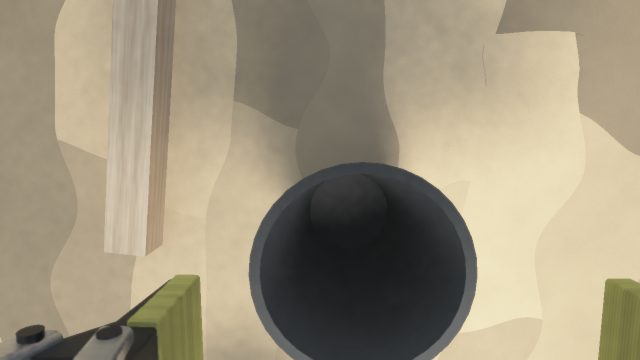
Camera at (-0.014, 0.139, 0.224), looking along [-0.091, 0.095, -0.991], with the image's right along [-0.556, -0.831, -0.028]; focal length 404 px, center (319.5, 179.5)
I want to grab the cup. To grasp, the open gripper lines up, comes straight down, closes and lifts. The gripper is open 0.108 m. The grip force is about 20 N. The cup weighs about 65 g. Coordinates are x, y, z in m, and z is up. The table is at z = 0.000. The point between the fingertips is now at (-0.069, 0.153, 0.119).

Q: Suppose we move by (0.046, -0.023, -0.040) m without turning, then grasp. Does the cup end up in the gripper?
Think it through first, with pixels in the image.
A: Open fingertips: (213, 134) and (519, 134)
Their height above the table: 0.080 m
Way in: clear.
The fingers overlap it by 0.023 m from their tips.
They meet a corner or a slope.
That's too steep for friction to hold.
Answer: No.
